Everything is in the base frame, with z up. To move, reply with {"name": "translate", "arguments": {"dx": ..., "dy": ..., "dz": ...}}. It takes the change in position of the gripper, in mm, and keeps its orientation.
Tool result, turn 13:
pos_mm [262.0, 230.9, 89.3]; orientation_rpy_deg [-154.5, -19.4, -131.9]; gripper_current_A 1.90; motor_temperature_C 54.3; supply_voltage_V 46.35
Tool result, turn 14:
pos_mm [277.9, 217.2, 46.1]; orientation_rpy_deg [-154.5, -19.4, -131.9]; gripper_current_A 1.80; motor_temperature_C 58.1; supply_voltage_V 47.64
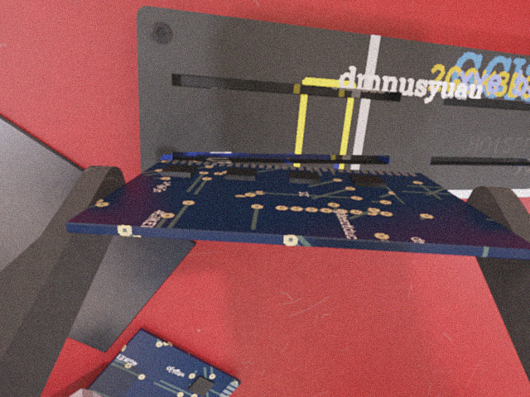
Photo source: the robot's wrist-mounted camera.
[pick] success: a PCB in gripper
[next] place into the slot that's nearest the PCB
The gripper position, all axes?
[277.9, 217.2, 46.1]

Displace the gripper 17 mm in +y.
{"name": "translate", "arguments": {"dx": 0.0, "dy": 17.0, "dz": 0.0}}
